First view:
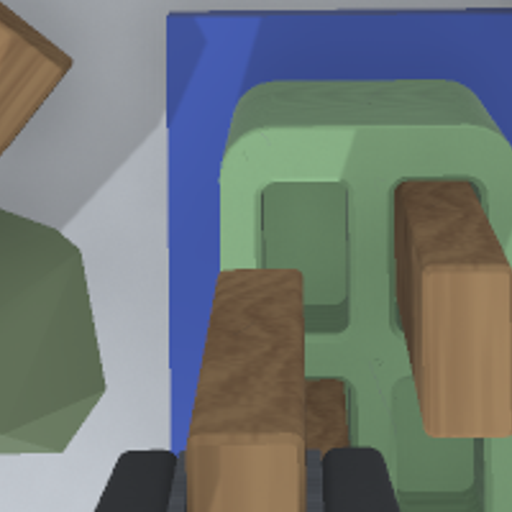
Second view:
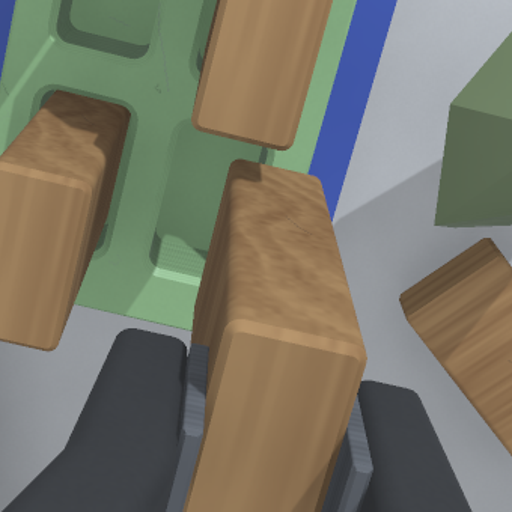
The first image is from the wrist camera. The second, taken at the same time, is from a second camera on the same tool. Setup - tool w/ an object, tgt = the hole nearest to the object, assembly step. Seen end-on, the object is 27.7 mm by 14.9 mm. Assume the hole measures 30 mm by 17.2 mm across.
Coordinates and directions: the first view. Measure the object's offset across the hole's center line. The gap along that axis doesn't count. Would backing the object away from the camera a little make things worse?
Yes

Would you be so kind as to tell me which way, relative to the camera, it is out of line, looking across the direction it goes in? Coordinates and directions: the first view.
Away from the camera

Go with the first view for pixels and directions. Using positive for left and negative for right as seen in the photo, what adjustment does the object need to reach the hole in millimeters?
-8 mm

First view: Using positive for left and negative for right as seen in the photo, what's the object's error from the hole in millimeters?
+8 mm

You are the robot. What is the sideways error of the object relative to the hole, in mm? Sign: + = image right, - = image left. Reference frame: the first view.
-8 mm
